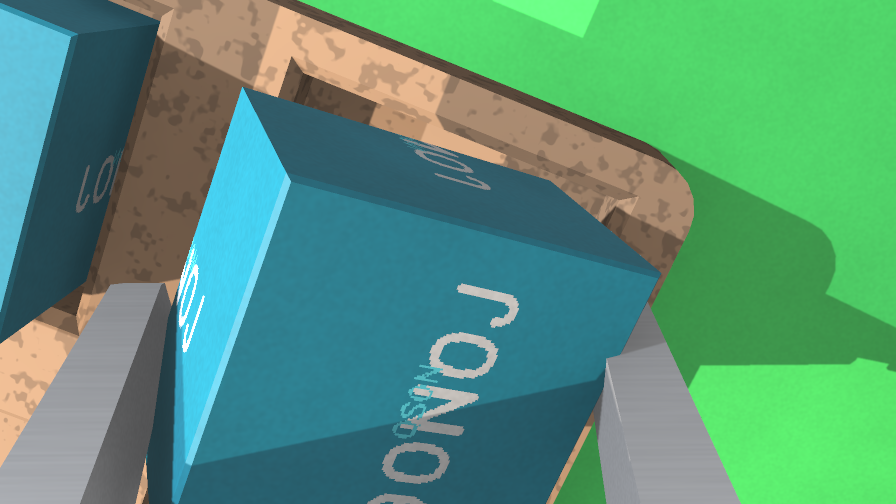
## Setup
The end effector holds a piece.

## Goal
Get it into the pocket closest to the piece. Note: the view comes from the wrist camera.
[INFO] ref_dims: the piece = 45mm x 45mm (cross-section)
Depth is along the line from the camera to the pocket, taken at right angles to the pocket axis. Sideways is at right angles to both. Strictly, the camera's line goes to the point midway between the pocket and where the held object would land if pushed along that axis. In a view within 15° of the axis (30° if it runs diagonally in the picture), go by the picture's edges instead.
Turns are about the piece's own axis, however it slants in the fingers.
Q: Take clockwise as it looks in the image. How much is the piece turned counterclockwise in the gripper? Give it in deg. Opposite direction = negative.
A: -23
